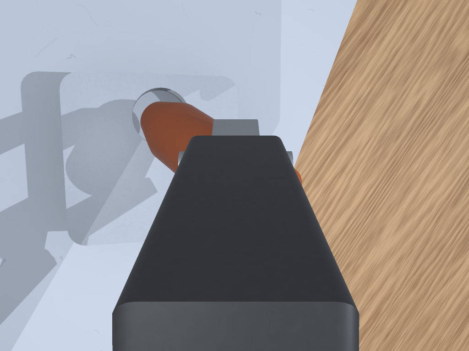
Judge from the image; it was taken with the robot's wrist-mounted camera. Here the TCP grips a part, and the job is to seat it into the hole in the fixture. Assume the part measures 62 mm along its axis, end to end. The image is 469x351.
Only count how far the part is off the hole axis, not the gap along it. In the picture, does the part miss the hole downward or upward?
It misses downward in the picture.
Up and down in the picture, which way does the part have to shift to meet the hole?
Up
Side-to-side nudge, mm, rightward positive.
2.5 mm
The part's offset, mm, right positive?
-2.5 mm
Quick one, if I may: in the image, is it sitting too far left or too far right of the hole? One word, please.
left
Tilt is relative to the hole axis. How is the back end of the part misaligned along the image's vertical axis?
Tilted down
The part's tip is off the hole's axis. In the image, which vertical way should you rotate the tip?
Down
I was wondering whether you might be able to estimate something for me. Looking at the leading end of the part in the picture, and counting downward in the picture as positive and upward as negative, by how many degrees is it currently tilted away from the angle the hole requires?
-22°
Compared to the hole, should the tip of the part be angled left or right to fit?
Right.
